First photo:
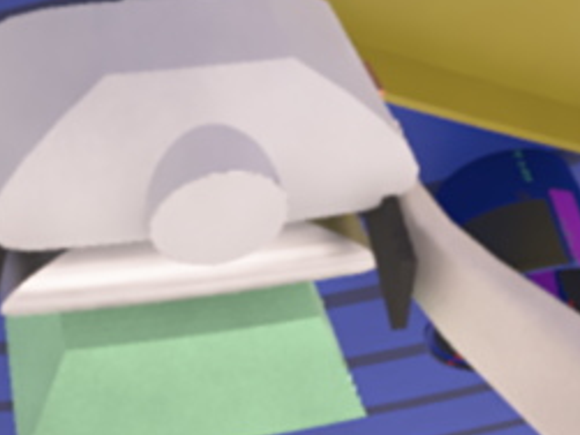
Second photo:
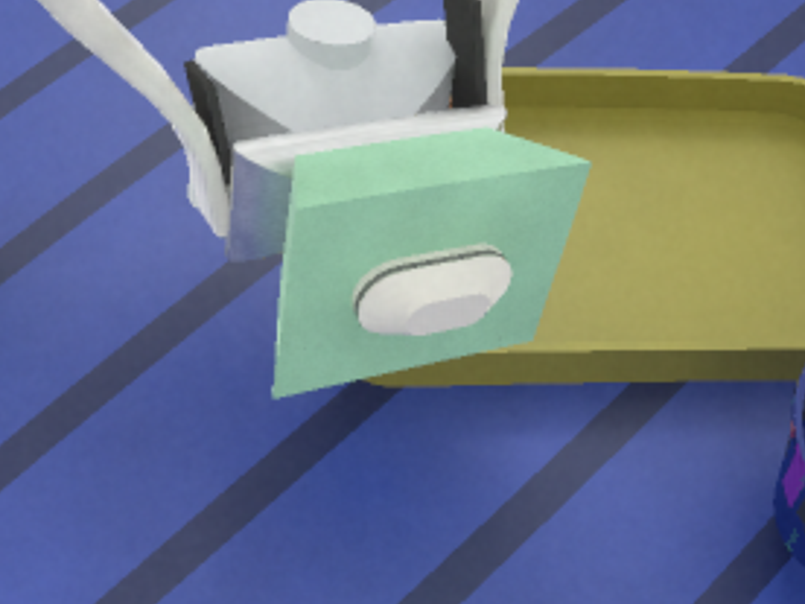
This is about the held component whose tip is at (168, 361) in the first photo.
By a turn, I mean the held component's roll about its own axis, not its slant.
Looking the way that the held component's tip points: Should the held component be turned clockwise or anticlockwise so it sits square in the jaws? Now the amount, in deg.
clockwise, 11.1°
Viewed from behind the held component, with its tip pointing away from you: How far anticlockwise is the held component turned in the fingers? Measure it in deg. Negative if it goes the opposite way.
11.1
